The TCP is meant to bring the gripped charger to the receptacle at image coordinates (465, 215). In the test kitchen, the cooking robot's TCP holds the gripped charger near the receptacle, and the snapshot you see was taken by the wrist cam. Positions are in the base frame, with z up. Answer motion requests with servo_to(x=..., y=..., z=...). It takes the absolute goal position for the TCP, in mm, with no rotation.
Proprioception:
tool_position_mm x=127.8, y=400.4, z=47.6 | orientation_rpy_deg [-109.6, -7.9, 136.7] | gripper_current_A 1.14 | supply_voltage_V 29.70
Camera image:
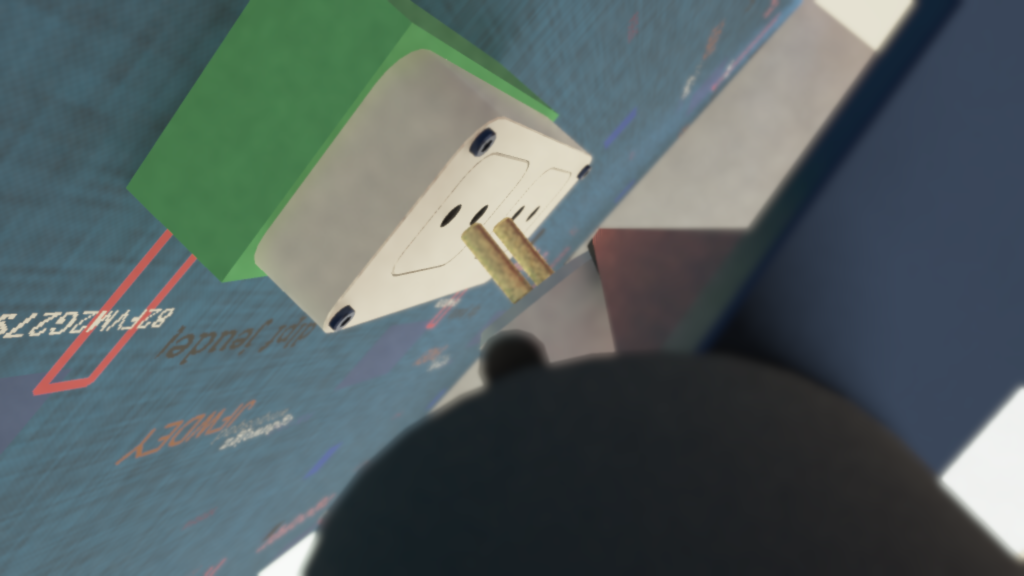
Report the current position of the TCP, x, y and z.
x=127.8, y=400.4, z=47.6
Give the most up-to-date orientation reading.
[-109.6, -7.9, 136.7]
